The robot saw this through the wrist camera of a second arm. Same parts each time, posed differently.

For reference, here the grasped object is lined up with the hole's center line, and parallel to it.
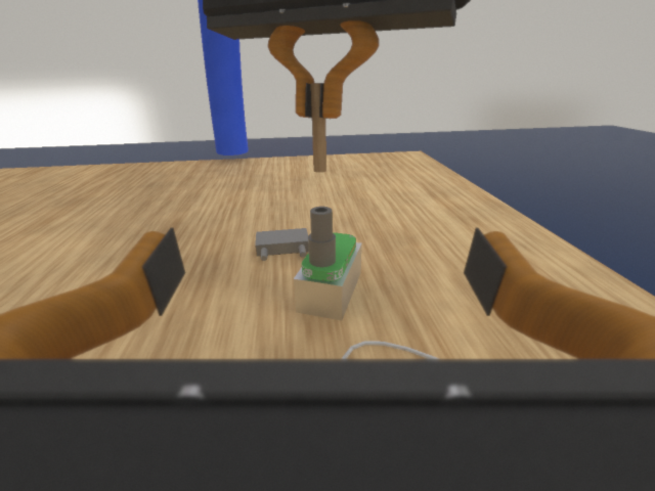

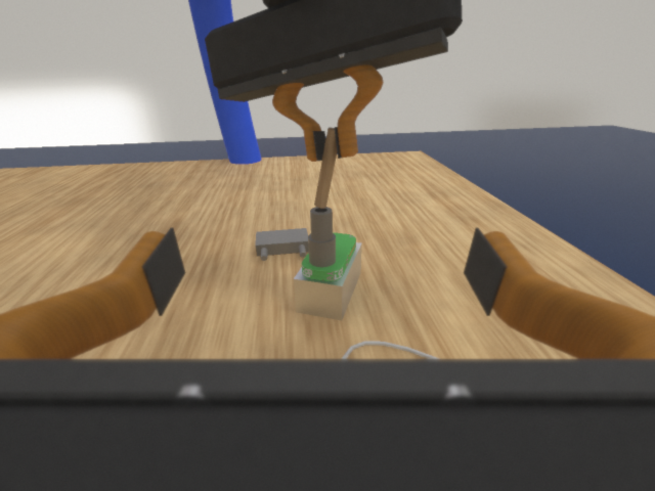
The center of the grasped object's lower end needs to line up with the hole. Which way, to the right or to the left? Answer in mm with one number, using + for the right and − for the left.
0.5
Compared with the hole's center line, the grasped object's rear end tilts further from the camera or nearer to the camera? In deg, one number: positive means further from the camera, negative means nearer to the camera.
-4
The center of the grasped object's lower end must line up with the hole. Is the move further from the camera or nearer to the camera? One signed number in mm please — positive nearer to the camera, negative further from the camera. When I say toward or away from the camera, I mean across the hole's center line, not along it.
2.5
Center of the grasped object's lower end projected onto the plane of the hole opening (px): (320, 208)

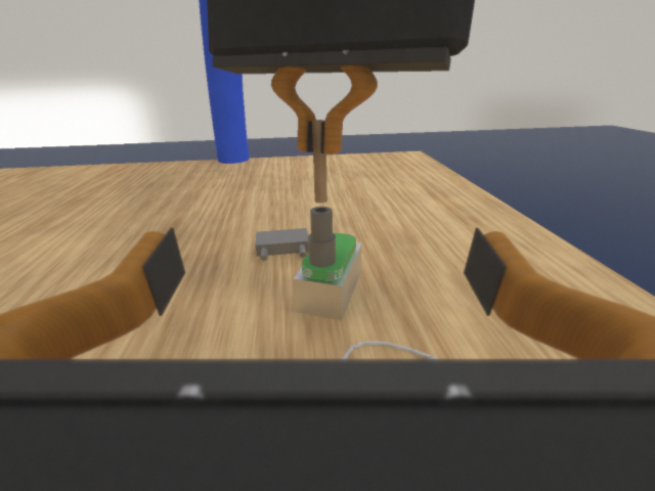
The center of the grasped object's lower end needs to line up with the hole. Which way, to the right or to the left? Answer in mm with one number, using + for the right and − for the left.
0.0
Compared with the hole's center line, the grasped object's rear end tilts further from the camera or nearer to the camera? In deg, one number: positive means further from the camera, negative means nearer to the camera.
0
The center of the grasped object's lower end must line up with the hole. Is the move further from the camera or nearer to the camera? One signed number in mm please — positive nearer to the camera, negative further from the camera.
0.0
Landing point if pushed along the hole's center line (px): (321, 209)

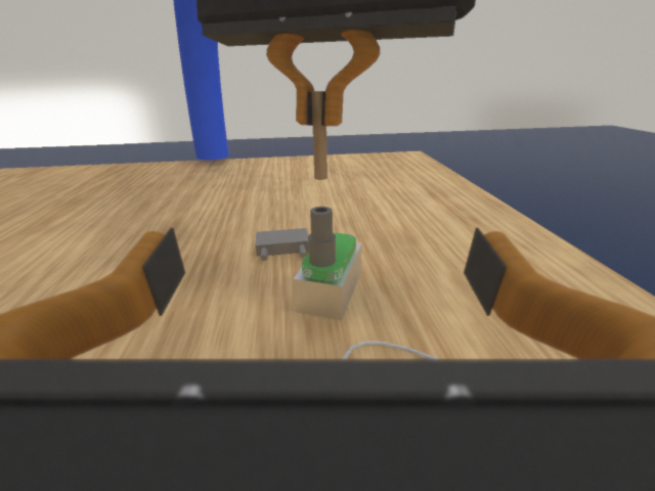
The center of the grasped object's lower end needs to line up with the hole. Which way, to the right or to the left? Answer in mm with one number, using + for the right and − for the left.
-0.3
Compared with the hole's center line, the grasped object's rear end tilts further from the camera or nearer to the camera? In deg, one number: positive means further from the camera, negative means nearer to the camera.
0
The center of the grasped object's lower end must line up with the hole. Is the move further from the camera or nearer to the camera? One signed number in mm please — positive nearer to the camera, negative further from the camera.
-2.2
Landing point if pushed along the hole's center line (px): (321, 211)

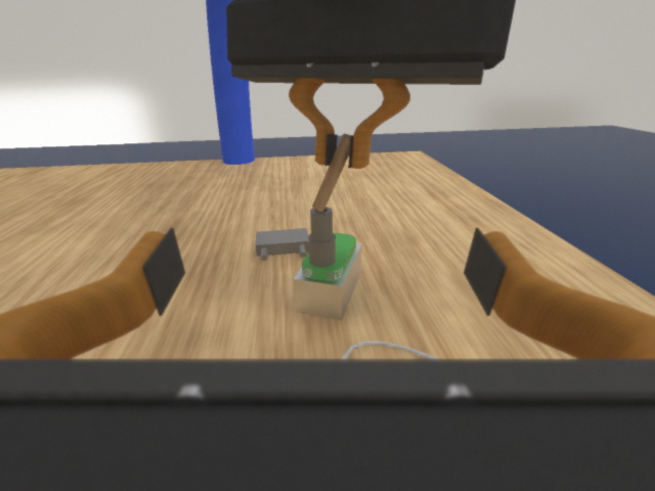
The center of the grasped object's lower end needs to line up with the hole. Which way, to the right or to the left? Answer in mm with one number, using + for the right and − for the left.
1.8
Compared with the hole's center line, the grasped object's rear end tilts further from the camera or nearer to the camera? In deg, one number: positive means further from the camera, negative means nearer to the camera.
-11
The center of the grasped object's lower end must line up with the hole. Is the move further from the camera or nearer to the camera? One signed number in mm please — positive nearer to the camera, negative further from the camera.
-3.9
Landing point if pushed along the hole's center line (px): (318, 212)

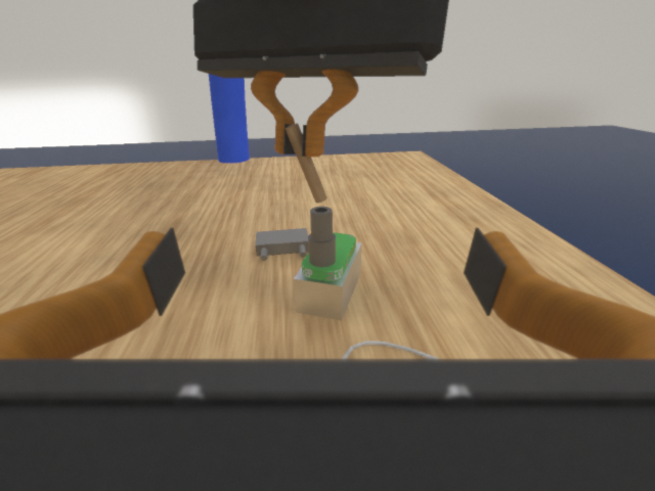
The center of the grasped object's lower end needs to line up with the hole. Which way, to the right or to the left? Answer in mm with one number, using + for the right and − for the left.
-0.2
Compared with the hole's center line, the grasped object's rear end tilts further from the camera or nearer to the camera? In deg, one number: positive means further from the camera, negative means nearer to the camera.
-2
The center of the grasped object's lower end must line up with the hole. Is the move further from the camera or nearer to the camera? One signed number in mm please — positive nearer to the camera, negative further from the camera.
1.3
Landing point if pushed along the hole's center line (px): (321, 209)
